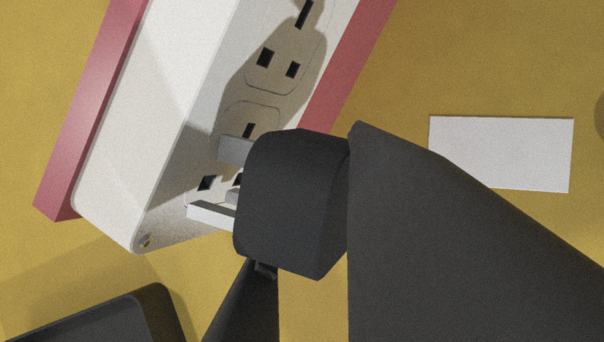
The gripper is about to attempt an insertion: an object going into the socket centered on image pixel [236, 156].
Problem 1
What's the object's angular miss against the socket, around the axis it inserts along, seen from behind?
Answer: 5 degrees counterclockwise

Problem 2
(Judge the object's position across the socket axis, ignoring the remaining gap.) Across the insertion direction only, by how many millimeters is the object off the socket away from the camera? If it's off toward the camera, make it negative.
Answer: -13.1 mm

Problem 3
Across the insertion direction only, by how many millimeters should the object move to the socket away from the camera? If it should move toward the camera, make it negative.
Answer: +13.1 mm

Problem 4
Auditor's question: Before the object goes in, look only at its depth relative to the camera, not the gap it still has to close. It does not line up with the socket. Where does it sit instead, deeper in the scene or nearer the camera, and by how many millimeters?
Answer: Nearer the camera, 13.1 mm

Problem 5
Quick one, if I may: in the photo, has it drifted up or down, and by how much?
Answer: Down, 7.3 mm

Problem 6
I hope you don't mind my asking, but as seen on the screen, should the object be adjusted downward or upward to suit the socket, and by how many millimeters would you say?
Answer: Upward, 7.3 mm

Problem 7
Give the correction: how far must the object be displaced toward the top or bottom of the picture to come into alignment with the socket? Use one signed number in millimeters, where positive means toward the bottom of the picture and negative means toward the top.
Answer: -7.3 mm

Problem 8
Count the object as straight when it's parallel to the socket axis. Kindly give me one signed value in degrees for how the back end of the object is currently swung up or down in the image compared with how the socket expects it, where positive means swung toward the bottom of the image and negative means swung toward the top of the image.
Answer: -15°

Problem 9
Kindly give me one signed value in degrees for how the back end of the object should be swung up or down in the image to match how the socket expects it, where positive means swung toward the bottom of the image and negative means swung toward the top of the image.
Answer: +15°
